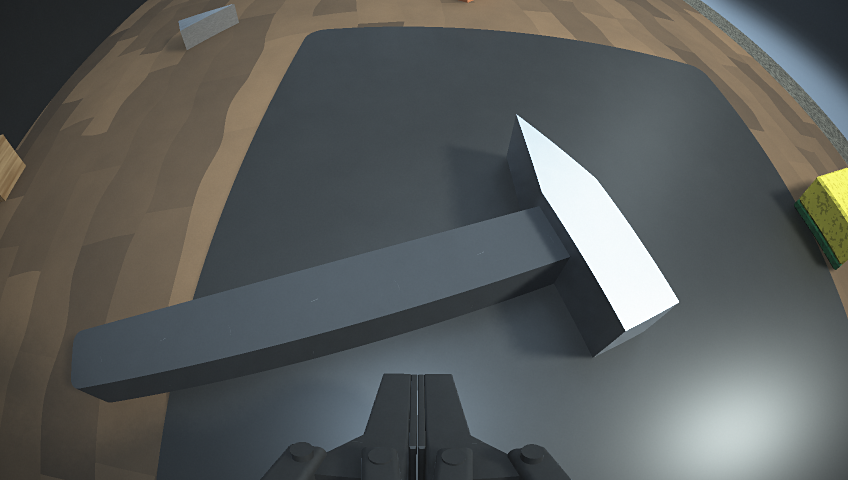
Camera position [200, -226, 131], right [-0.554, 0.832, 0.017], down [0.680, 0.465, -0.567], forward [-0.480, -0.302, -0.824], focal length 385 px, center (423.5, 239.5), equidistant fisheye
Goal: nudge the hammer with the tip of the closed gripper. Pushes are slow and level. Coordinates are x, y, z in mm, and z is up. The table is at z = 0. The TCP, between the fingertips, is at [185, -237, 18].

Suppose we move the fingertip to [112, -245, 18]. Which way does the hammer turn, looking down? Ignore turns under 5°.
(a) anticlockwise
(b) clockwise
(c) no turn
b

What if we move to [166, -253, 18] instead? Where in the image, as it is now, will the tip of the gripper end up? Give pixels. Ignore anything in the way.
[408, 328]
